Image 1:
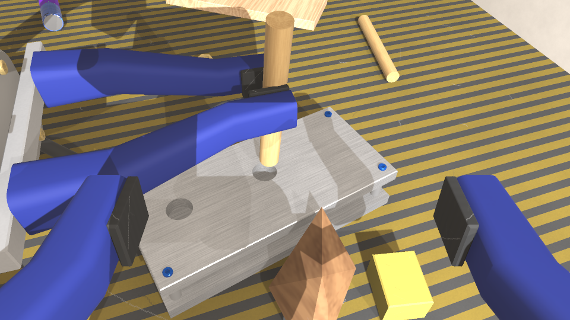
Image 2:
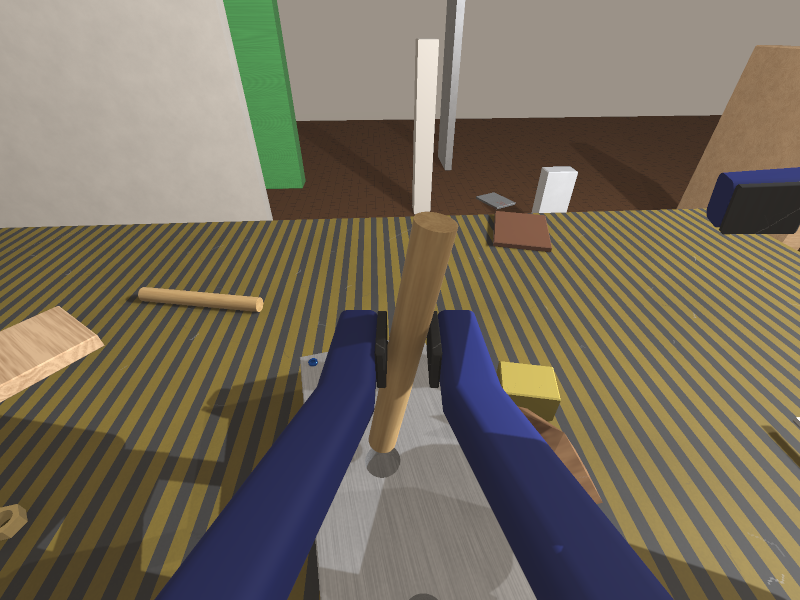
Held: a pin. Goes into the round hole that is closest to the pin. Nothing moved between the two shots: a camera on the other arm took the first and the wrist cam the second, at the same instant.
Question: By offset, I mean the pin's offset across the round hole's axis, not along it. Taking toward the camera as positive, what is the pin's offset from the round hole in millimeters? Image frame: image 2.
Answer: -2 mm
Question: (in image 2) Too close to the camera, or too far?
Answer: Too far.
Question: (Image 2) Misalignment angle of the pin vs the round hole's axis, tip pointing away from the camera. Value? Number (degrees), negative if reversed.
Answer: +1
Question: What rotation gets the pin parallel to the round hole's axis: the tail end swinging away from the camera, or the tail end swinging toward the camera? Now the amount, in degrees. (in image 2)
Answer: away, 1°
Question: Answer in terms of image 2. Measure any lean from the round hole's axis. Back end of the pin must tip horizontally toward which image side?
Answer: Left
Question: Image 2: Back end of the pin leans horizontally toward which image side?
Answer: Right
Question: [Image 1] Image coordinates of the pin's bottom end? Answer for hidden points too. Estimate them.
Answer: [269, 158]
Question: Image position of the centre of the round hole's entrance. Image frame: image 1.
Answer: [264, 171]
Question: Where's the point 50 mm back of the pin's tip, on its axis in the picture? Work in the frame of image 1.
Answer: [275, 83]
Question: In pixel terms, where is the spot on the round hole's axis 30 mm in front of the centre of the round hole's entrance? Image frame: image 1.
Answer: [264, 125]
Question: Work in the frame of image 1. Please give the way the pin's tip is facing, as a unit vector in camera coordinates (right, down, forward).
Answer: [-0.07, 0.55, 0.83]
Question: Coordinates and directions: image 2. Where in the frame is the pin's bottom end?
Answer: [382, 440]
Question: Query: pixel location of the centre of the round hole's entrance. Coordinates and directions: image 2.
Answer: [382, 460]
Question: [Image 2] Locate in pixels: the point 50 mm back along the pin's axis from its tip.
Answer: [409, 328]
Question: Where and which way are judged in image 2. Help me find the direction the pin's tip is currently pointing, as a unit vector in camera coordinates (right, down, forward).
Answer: [-0.17, 0.78, 0.60]
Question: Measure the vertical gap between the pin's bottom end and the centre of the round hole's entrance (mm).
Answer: 9 mm
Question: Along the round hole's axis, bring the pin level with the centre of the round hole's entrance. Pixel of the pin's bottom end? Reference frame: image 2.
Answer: [383, 454]
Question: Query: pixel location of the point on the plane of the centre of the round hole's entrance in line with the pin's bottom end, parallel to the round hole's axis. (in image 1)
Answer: [268, 170]
